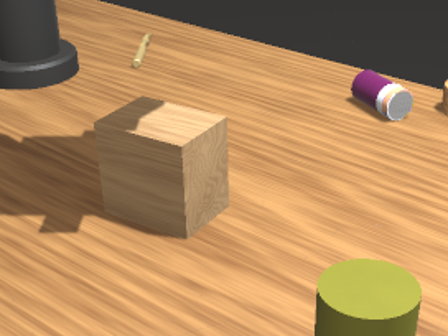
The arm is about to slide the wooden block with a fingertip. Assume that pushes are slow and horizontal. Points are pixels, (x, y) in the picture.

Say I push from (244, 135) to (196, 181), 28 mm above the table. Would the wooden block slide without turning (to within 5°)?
No.
